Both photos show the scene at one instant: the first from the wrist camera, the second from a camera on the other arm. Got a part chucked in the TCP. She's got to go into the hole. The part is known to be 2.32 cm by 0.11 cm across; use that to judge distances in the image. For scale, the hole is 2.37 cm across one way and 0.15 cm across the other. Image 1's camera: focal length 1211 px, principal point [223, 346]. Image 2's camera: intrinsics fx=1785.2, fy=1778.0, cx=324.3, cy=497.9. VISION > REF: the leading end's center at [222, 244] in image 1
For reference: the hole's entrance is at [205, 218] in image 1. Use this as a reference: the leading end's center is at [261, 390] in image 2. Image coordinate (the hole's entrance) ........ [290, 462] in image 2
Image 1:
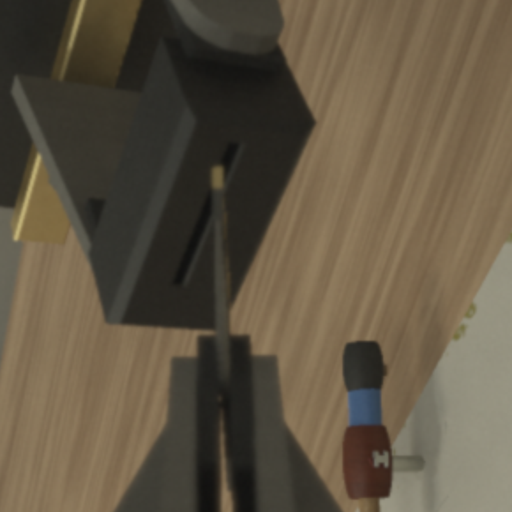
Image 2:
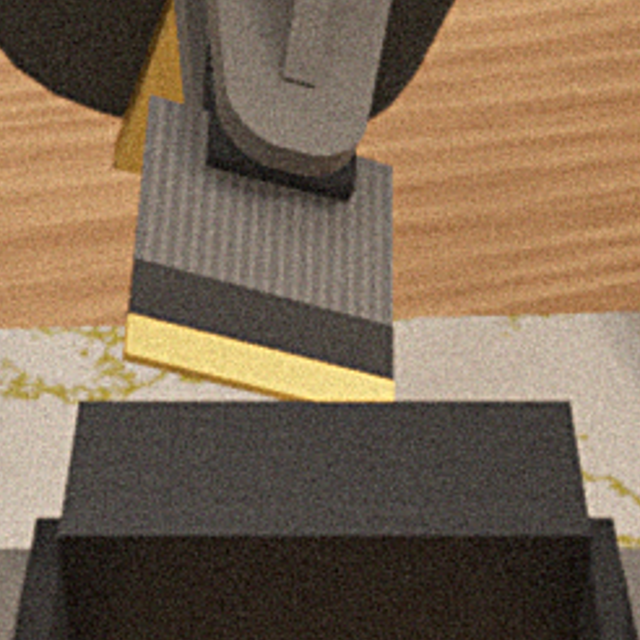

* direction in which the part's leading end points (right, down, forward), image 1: [-0.01, -0.69, 0.72]
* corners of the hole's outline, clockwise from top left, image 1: [230, 143], [241, 145], [183, 286], [172, 285]
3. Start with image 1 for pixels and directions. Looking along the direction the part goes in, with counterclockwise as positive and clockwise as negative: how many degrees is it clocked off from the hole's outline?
22°
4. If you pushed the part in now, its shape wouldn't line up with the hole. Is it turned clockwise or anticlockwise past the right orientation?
It's turned anticlockwise past it.
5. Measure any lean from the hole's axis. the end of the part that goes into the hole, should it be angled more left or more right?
left
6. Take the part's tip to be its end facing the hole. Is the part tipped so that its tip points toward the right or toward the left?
Its tip points toward the right.
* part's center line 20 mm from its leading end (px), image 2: [269, 209]
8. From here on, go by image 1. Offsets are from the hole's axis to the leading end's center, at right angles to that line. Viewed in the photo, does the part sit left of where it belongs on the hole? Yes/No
No
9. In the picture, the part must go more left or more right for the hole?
More left
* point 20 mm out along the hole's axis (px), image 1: [244, 328]
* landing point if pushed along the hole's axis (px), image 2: [258, 456]
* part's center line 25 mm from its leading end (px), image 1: [224, 391]
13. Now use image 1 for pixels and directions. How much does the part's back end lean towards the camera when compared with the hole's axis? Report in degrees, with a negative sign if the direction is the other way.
7
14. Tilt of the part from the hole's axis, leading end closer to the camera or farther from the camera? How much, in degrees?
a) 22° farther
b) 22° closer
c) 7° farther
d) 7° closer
c
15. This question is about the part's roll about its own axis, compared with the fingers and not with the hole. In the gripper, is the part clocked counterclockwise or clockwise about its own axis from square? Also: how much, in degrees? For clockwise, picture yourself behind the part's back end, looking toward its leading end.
counterclockwise, 2°
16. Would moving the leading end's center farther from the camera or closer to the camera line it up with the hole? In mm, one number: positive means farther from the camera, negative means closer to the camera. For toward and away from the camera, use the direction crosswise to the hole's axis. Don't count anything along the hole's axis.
2.4
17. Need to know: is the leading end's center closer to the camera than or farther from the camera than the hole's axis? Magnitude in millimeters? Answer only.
closer, 2.4 mm
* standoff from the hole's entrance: 8.1 mm
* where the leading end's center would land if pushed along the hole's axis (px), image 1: [206, 203]
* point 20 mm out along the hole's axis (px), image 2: [293, 309]
